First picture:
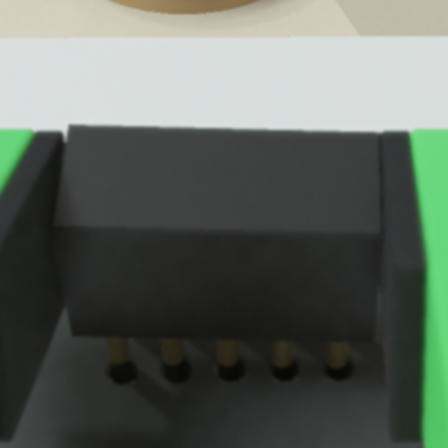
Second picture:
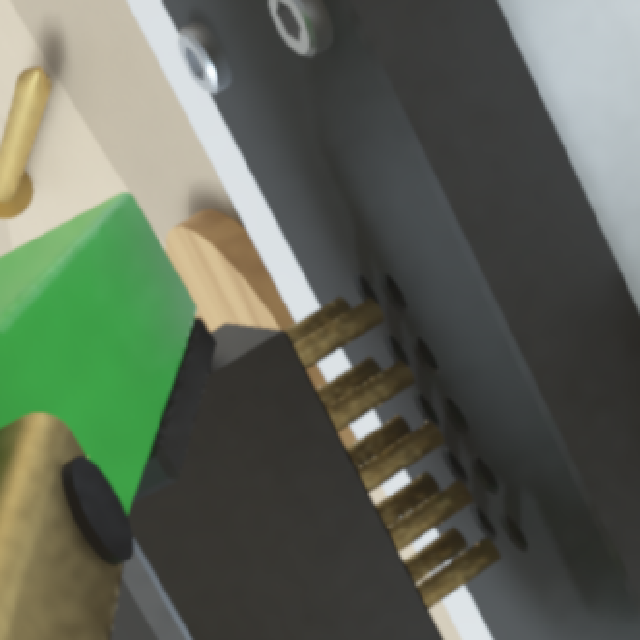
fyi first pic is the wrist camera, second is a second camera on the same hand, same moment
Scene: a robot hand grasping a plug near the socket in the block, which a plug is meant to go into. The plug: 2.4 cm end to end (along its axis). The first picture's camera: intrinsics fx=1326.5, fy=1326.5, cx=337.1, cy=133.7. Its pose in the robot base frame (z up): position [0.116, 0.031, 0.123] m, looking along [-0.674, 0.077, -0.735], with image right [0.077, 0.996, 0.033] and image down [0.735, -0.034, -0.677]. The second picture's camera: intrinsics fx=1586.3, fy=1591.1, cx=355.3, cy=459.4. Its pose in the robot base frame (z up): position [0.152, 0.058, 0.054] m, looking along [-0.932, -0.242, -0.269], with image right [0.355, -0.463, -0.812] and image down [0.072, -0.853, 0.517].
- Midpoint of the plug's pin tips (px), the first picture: [229, 333]
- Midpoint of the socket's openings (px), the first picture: [231, 345]
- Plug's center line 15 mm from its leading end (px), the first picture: [224, 240]
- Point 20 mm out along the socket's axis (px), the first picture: [226, 214]
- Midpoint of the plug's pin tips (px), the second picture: [419, 429]
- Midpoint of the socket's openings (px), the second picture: [440, 413]
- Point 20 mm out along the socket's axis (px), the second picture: [215, 557]
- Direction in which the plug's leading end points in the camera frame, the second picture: [0.80, -0.52, 0.30]
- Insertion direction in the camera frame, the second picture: [0.81, -0.52, 0.27]
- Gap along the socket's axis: 0.20 cm
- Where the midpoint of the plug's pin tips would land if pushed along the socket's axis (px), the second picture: [441, 415]
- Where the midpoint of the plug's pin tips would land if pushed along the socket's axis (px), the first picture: [229, 345]
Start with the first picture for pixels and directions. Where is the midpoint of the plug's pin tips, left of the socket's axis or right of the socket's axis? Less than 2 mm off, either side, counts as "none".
none
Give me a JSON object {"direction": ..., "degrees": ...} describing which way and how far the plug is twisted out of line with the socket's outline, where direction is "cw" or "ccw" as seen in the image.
{"direction": "cw", "degrees": 2}
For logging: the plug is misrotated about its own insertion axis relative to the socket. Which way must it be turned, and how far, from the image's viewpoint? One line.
counterclockwise 2 degrees
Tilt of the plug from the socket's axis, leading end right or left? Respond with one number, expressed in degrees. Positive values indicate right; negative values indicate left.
0
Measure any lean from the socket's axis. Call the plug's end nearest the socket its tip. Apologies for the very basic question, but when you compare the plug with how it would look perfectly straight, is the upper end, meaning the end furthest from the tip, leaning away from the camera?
No
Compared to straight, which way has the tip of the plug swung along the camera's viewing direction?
Away from the camera
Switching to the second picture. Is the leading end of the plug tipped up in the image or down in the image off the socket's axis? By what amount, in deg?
1° up
